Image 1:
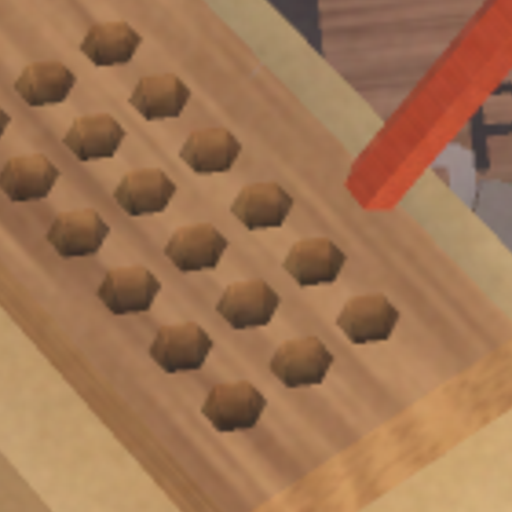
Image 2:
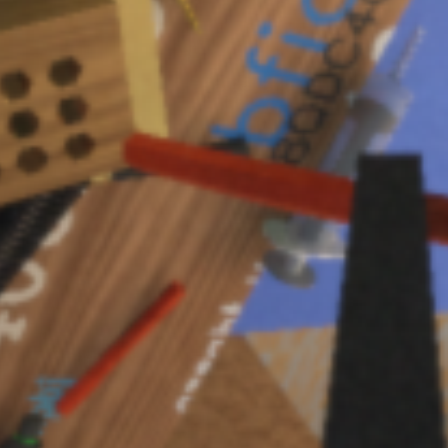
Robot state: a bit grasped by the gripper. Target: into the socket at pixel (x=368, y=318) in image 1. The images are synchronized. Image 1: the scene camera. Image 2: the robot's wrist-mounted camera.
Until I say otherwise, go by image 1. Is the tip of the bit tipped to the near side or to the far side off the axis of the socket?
far side
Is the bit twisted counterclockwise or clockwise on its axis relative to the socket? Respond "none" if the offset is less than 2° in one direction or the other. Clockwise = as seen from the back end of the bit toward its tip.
counterclockwise
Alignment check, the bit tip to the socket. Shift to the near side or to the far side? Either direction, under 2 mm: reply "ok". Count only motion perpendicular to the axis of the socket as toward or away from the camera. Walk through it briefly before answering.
Image 1: tip at [371, 187], socket at [368, 318]
Image 2: tip at [134, 150], socket at [64, 72]
Let g be the gap along the axis, d the offset away from image 1's camera, and s the offset to the right in image 1
s ≈ 2.5 mm
In image 1 it looks 15.0 mm out along the axis: 0.57 g + 0.82 d = 15.0
In image 2 it looks 18.6 mm out along the axis: 0.57 g - 0.58 d - 0.58 s = 18.6
Solving: g = 31.5 mm, d = -3.6 mm
Answer: far side
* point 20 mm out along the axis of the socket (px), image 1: [354, 223]
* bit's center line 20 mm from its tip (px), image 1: [439, 105]
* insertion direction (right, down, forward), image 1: [-0.01, 0.57, 0.82]
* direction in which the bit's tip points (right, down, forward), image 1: [-0.47, 0.44, 0.77]
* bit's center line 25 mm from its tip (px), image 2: [224, 173]
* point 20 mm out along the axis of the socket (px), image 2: [93, 124]
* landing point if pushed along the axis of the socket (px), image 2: [84, 65]
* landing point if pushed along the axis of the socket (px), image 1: [392, 340]
